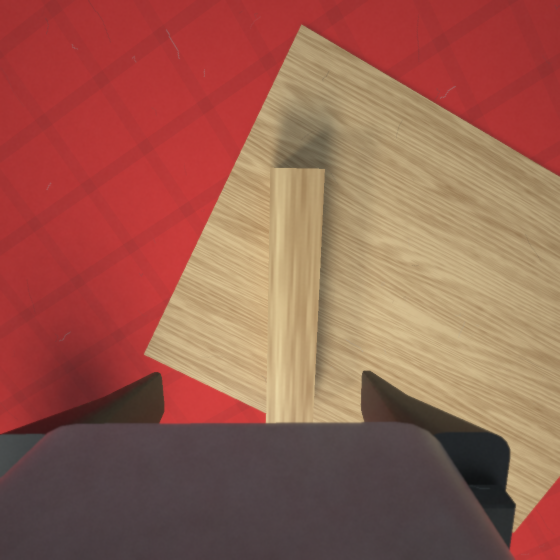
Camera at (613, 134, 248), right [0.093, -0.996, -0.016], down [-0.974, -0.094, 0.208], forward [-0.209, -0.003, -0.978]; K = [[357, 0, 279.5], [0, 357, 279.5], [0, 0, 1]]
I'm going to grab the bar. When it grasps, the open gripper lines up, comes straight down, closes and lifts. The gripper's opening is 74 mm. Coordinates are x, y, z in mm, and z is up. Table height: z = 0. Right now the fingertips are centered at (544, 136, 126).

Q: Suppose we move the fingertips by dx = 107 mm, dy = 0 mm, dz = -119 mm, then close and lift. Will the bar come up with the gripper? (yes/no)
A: no

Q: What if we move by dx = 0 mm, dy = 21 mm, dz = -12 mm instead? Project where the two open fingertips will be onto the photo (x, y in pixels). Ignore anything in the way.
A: (121, 372) and (303, 370)

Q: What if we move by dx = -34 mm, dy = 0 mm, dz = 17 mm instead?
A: (144, 507) and (357, 507)

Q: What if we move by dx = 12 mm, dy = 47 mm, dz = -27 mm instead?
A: (79, 324) and (245, 322)

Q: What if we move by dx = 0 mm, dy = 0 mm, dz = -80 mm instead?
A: (208, 323) and (333, 321)

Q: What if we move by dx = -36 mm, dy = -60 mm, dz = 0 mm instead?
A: (312, 489) and (500, 488)

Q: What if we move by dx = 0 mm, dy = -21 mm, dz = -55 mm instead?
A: (237, 341) and (379, 340)
